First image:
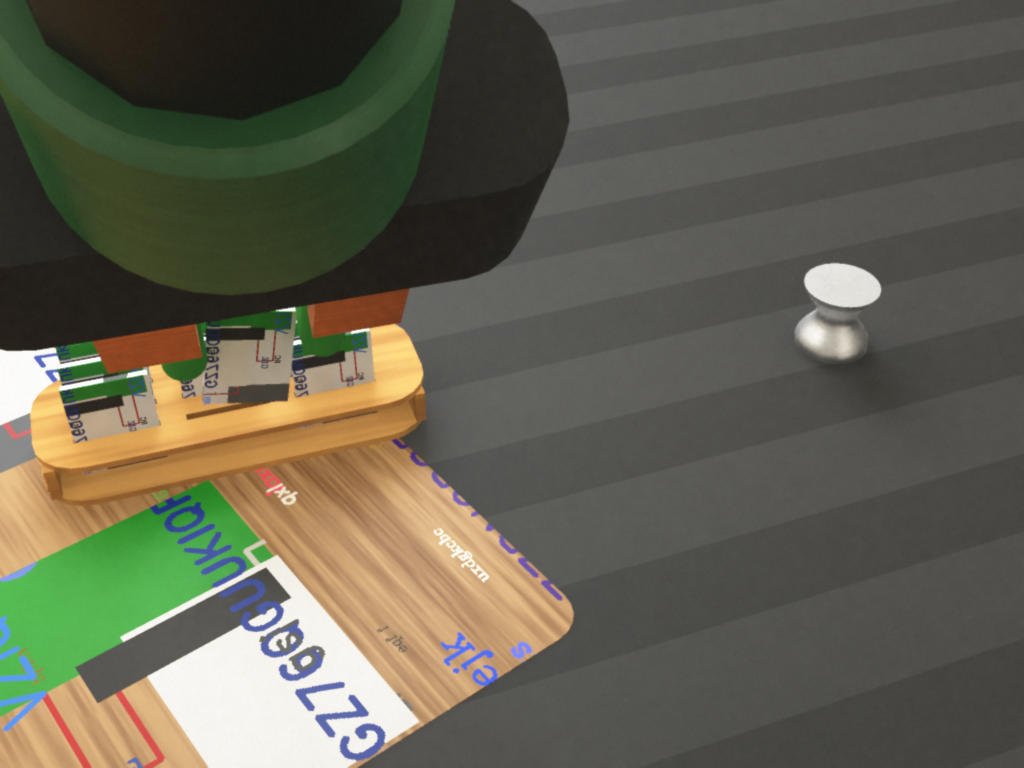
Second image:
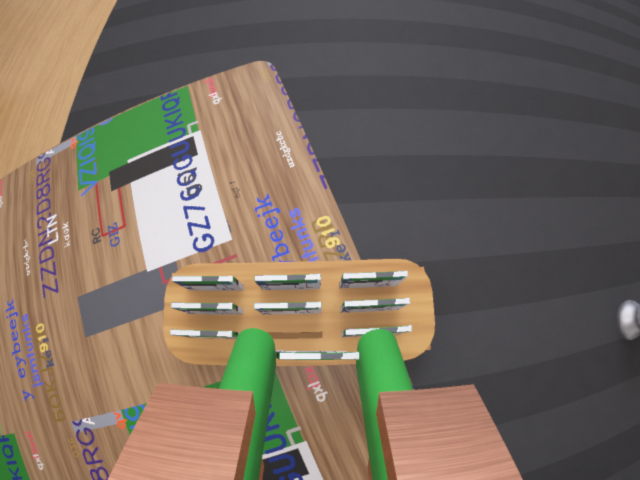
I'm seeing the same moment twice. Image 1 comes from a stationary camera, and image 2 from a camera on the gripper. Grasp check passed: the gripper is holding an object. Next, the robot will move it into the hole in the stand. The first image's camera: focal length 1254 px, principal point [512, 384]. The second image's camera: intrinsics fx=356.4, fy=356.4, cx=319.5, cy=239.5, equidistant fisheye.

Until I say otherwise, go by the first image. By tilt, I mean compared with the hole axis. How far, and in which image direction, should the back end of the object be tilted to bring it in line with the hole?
10.8° to the left

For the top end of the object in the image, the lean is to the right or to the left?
right

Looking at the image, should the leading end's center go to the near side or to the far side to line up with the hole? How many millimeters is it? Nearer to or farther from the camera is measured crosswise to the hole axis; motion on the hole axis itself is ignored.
Far side, 7.1 mm

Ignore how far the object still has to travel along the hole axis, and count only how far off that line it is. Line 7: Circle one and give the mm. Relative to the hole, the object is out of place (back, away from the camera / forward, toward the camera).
Forward, toward the camera, 7.1 mm
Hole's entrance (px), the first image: [228, 408]
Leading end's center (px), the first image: [245, 400]
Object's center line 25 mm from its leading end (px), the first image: [250, 330]
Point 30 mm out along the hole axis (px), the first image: [213, 327]
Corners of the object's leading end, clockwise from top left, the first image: [202, 400], [286, 397], [287, 401], [203, 404]
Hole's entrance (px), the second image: [291, 335]
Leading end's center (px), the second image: [303, 353]
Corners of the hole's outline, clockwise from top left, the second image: [261, 332], [322, 331], [322, 338], [261, 339]
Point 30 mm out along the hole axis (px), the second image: [285, 332]
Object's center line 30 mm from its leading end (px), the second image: [319, 356]
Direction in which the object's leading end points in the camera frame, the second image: [-0.20, 0.29, 0.94]
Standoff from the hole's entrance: 7.7 mm
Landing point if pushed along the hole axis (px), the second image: [304, 353]
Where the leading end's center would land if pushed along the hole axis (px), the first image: [248, 420]

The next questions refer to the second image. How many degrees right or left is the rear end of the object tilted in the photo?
10.8° right.

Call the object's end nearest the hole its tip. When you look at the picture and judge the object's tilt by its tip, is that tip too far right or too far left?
The tip is too far left.
